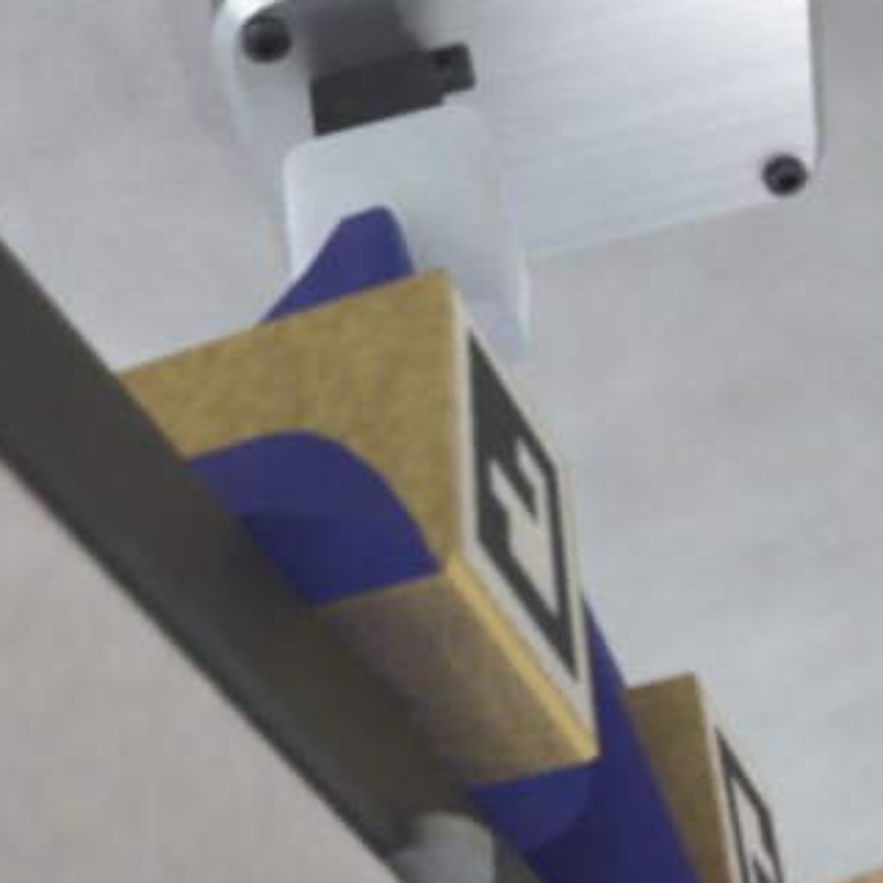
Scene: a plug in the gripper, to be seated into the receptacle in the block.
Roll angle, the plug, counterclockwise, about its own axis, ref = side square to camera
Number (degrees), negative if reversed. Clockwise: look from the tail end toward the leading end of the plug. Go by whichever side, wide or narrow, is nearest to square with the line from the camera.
5

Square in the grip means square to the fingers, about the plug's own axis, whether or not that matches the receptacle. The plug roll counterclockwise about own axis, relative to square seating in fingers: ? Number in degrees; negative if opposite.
-12

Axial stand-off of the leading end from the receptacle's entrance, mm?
0.1 mm

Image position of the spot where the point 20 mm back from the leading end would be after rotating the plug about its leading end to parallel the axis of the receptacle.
(398, 217)

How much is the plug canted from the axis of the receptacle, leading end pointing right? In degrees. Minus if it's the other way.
0

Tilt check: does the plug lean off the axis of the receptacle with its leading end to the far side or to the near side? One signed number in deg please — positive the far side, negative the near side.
0

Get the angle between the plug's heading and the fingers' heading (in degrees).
8°

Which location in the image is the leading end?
(373, 81)

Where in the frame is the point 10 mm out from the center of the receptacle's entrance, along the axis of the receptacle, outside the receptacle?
(419, 143)

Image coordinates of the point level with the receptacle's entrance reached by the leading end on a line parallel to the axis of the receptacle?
(373, 80)

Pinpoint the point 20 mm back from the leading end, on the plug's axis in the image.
(398, 217)

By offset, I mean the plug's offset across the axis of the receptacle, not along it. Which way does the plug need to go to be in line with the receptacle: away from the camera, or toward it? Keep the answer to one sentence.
It needs to go away from the camera.

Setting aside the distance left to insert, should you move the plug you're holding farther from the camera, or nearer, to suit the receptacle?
Farther

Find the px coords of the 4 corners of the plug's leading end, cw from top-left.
(306, 79), (429, 47), (439, 84), (318, 116)

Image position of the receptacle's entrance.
(405, 80)

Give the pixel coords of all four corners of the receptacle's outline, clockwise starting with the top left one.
(336, 74), (464, 44), (473, 85), (347, 116)

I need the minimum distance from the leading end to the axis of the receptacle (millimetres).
3.1 mm
